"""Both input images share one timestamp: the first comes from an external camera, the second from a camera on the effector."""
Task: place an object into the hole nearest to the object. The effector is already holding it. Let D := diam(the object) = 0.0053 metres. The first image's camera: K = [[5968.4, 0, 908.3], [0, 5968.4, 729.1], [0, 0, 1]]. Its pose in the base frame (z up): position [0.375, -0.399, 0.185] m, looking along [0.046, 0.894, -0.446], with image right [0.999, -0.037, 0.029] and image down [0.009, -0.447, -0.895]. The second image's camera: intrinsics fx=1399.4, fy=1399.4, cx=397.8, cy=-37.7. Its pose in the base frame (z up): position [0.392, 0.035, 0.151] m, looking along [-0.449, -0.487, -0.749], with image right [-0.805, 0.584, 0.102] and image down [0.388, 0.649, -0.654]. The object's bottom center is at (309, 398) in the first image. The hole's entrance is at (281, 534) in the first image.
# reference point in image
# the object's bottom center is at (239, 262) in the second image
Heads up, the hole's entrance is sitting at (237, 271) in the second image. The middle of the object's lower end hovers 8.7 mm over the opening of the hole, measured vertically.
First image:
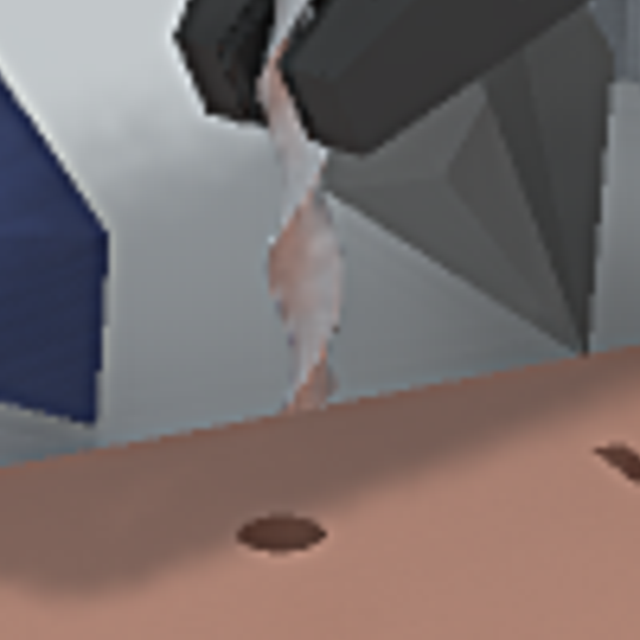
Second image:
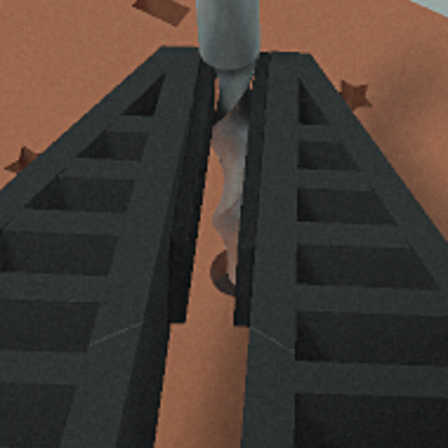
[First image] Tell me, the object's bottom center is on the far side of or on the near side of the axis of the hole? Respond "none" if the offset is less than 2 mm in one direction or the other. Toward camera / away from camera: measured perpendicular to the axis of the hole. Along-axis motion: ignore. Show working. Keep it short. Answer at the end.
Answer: The first image: bottom at (309, 398), hole at (281, 534)
The second image: bottom at (239, 262), hole at (237, 271)
Let g be the gap along the axis, d the offset away from the first image's camera, and s the offset to the right in the first image
s ≈ 2.1 mm
In the first image it looks 9.2 mm out along the axis: 0.91 g + 0.42 d = 9.2
In the second image it looks 0.9 mm out along the axis: 0.48 g - 0.7 d - 0.53 s = 0.9
Solving: g = 8.7 mm, d = 3.1 mm
Answer: Far side

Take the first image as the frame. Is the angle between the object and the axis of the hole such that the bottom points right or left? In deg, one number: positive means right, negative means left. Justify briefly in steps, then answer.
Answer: Bottom at (309, 398)
20 mm back along its center line: (298, 135)
If it were straight, that would be at (305, 121)
The difference has a component of 6.6 px left
At about 15.14 px/mm, that's 6.6 / 15.14 = 0.4 mm
Its upper end leans asin(0.4 / 20) = 1° that way, so its bottom points right
Answer: 1

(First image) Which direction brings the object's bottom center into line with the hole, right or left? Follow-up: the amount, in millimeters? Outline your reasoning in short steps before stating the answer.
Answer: Bottom at (309, 398), hole at (281, 534)
Gap along the axis ≈ 8.7 mm
Pushed straight in, it lands at (311, 514)
Its miss has a component of 31.0 px right
Scale that way ≈ 14.69 px/mm
Offset = 31.0 / 14.69 = 2.1 mm
Answer: 2.1 mm left
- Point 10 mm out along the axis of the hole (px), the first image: (278, 399)
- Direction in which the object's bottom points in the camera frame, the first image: [-0.02, 0.84, 0.54]
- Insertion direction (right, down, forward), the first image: [-0.03, 0.89, 0.45]
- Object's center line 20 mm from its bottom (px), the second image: (234, 136)
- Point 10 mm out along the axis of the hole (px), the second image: (239, 223)
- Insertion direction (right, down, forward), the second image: [-0.10, 0.65, 0.75]
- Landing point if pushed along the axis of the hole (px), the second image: (238, 303)
